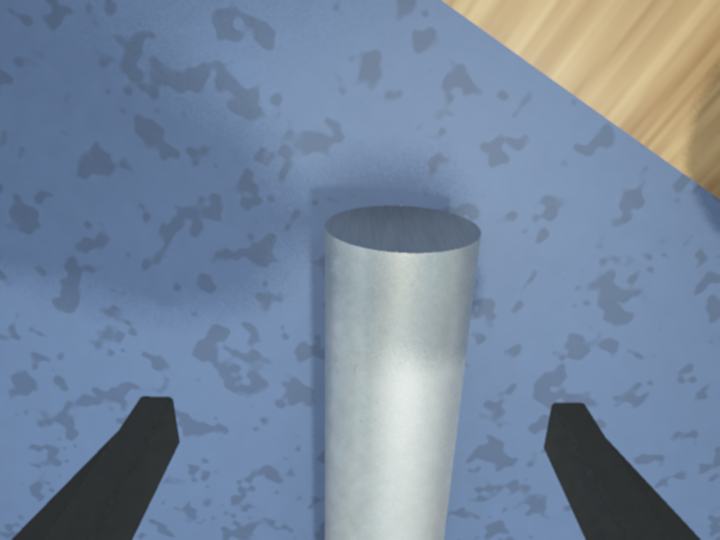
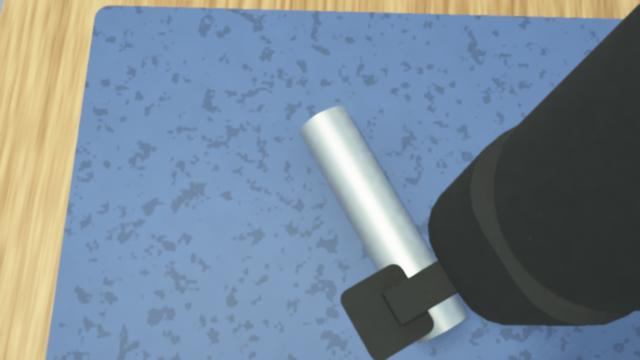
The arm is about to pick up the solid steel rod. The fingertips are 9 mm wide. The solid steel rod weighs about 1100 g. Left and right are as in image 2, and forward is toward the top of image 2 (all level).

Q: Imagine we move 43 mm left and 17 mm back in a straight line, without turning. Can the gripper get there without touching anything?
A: Yes
